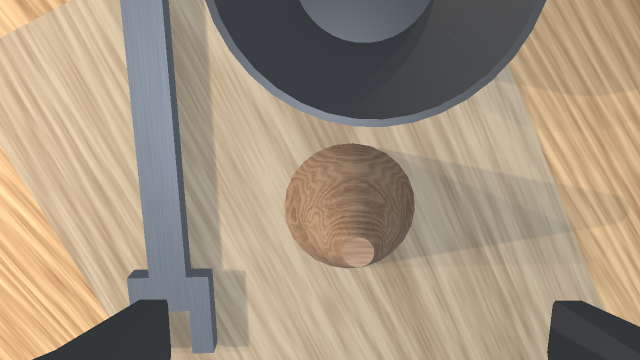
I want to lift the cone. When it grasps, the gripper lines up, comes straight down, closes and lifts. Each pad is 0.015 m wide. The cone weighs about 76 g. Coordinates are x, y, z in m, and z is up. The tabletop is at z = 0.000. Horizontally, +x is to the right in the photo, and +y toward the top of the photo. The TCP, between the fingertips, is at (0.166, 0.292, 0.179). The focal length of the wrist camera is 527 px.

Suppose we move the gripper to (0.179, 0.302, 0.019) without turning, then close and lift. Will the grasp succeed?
No
